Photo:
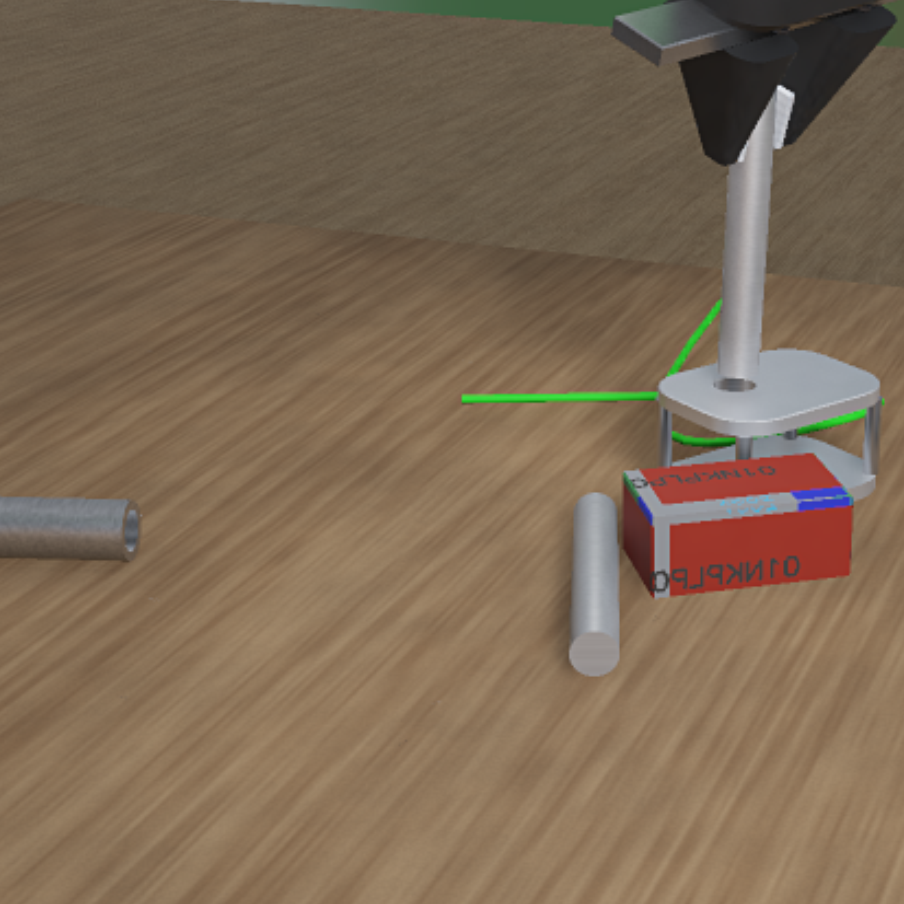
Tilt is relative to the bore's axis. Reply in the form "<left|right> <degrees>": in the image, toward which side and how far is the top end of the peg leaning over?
right 2
